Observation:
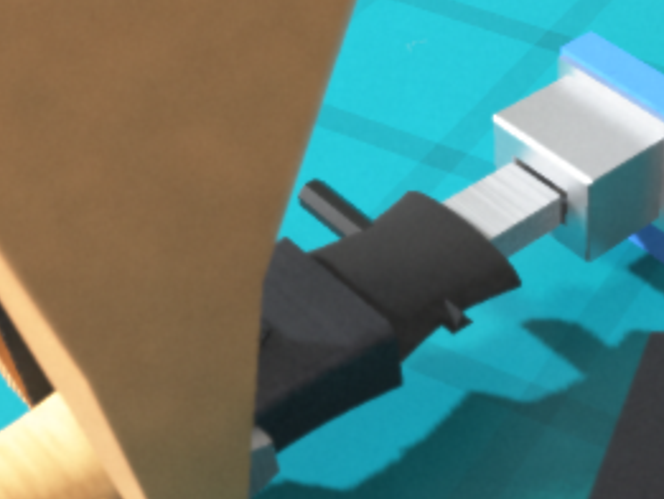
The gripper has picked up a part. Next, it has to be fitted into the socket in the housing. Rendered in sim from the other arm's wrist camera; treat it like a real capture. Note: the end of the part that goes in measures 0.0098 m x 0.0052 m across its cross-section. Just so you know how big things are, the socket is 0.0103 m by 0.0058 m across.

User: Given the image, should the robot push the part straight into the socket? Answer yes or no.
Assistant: Yes. It's lined up and straight, so push it straight in.
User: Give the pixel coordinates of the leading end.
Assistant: (537, 192)
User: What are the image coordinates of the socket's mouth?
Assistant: (539, 190)
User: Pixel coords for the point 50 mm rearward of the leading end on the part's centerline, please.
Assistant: (222, 383)
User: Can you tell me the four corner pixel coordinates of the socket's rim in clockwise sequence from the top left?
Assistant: (514, 157), (565, 192), (565, 224), (515, 189)
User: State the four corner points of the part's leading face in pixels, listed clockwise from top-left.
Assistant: (514, 163), (560, 195), (560, 222), (515, 190)
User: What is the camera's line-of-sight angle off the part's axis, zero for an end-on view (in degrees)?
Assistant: 59 deg
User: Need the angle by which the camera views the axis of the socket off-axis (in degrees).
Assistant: 59 deg
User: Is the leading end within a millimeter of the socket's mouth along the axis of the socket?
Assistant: Yes
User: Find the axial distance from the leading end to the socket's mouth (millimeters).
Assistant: 0.6 mm
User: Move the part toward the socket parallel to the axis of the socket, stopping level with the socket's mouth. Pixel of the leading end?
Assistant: (540, 190)
